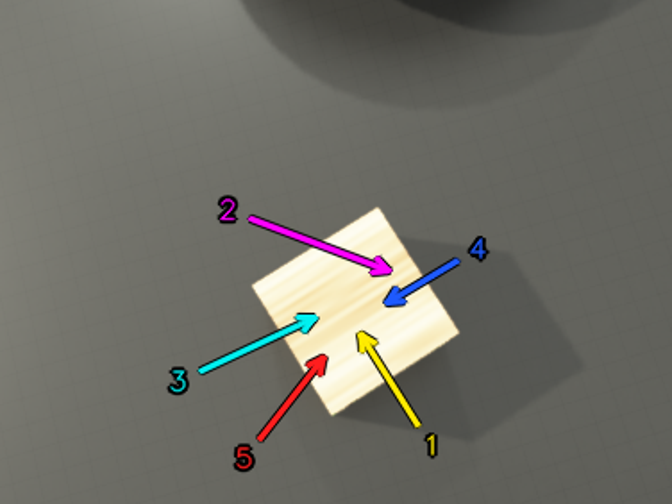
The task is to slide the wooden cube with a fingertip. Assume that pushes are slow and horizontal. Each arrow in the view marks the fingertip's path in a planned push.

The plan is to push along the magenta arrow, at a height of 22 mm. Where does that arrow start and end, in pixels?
From (250, 218) to (388, 270)

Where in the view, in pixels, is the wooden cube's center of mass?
(354, 316)

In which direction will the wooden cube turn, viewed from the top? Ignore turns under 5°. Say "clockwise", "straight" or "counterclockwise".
clockwise
